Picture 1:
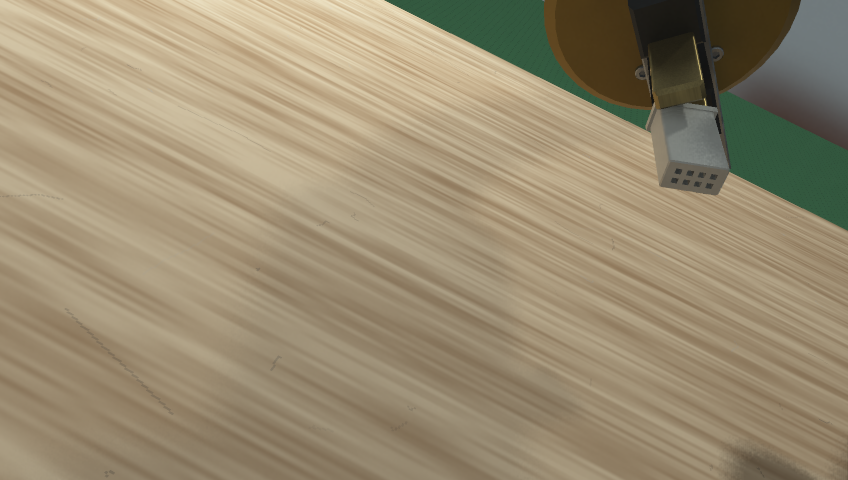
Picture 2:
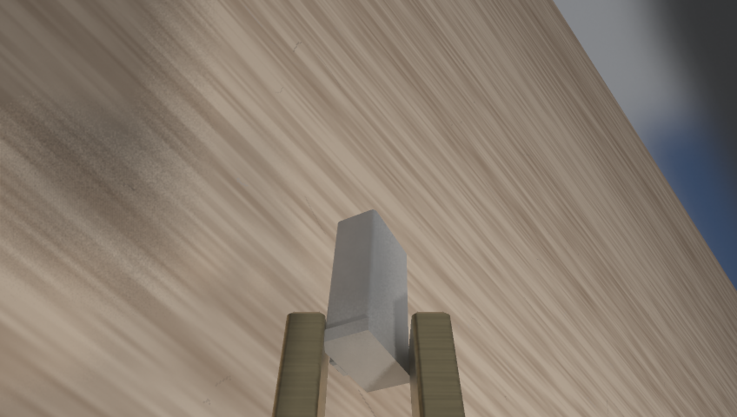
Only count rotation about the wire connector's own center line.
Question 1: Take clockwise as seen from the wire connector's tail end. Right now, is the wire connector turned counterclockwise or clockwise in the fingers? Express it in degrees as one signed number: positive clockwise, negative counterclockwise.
-28
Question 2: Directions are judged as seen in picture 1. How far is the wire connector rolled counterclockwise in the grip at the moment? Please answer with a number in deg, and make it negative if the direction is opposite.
-28
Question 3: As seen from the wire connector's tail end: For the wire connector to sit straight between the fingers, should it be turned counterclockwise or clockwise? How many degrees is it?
28° clockwise
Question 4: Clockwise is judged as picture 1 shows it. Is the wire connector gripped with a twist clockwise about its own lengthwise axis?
Yes
